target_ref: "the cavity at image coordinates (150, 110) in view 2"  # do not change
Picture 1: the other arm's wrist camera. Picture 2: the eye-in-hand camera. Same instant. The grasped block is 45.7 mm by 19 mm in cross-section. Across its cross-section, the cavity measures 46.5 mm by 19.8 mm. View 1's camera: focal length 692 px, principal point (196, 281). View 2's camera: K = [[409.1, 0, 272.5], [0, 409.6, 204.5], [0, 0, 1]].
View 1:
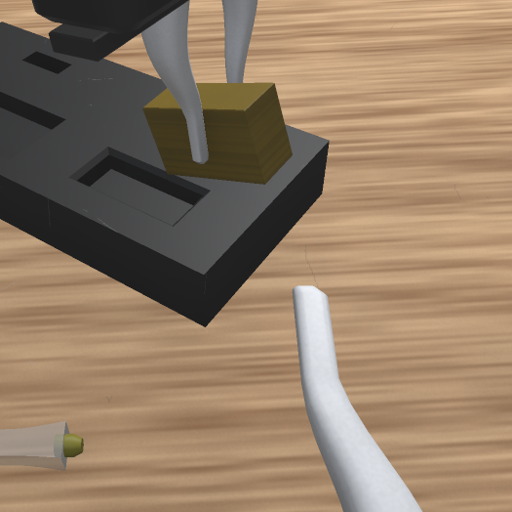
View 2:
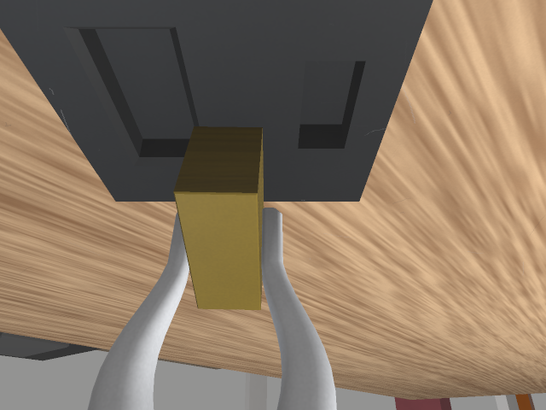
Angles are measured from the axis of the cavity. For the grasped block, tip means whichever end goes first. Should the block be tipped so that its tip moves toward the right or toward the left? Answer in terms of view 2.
Its tip should move toward the left.
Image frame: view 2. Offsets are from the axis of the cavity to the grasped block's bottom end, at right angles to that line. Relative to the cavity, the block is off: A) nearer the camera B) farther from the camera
B
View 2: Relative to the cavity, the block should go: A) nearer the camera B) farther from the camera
A
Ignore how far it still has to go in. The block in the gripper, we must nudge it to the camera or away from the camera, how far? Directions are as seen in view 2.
To the camera, 22.4 mm.
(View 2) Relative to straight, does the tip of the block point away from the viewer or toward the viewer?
away
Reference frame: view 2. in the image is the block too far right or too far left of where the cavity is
too far right
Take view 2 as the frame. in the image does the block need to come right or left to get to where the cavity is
left
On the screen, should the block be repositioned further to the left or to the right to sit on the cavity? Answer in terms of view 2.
It should be repositioned further to the left.
